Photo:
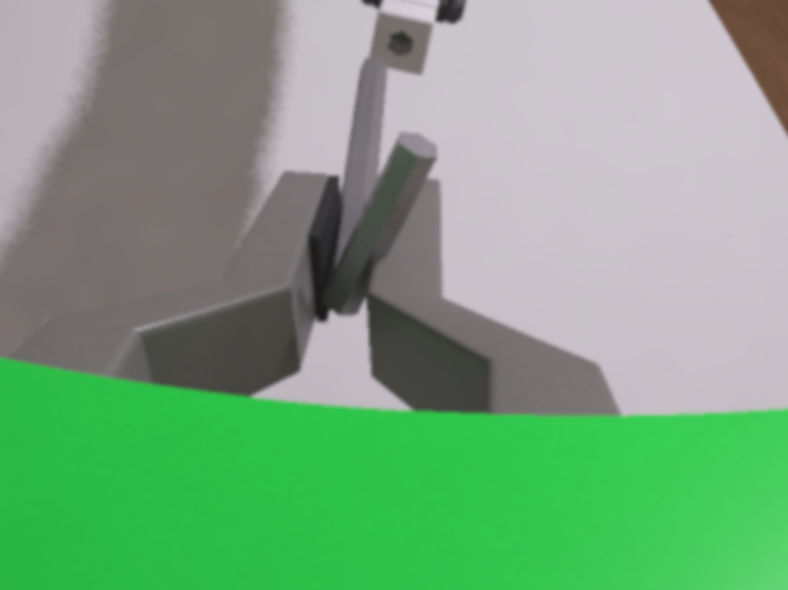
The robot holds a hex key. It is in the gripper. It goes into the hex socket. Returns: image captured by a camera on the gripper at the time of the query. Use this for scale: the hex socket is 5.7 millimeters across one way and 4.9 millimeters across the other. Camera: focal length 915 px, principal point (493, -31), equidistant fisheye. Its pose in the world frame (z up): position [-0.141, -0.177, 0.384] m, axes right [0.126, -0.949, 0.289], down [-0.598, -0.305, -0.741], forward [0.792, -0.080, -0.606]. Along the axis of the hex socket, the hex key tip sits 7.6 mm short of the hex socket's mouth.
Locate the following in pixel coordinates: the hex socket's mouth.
(400, 43)

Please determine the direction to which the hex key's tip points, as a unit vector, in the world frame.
[0.93, 0.09, -0.35]

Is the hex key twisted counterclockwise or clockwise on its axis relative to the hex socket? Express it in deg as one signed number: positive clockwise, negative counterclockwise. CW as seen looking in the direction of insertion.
12.1

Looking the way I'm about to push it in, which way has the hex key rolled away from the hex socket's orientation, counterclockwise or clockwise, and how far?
Clockwise, 12.1°.

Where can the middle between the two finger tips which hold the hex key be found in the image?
(362, 218)

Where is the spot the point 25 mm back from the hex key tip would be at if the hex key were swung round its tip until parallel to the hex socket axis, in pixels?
(353, 127)

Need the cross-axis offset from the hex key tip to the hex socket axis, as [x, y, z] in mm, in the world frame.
[1.0, -3.5, 2.8]

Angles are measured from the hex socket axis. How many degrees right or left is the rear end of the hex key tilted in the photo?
4.9° right.

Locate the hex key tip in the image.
(374, 67)

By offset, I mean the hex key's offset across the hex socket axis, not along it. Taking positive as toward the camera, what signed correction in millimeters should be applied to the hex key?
+3.0 mm

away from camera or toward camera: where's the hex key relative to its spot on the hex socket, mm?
away from camera, 3.0 mm

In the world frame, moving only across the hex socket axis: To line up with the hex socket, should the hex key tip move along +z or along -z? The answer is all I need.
+z

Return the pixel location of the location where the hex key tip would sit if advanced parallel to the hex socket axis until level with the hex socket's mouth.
(379, 51)

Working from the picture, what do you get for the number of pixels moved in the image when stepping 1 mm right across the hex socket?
5.0

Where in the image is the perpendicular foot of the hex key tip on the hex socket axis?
(395, 59)

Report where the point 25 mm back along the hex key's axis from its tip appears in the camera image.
(366, 130)
